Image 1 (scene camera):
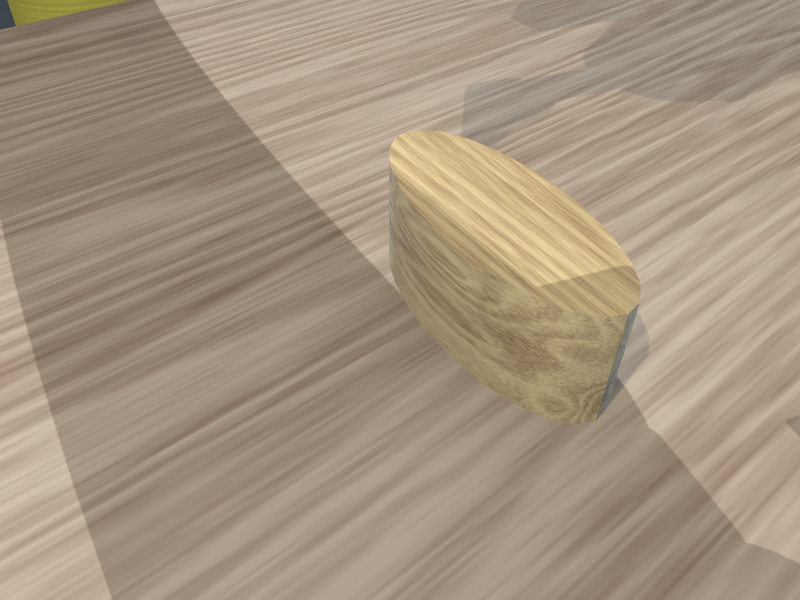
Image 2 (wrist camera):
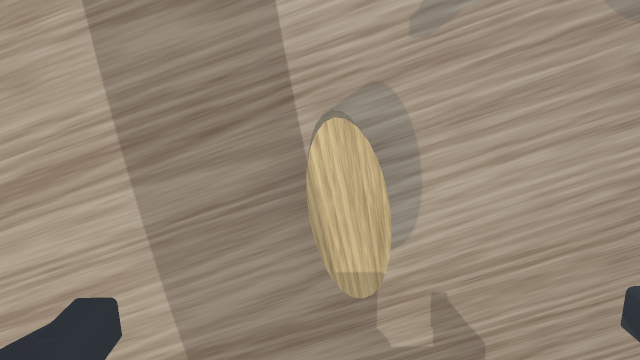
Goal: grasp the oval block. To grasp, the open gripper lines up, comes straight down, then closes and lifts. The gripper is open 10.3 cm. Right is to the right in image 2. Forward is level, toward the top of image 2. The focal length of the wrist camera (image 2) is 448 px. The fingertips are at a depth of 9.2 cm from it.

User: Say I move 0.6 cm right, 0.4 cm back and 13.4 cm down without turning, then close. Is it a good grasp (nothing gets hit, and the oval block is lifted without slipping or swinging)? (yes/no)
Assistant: yes
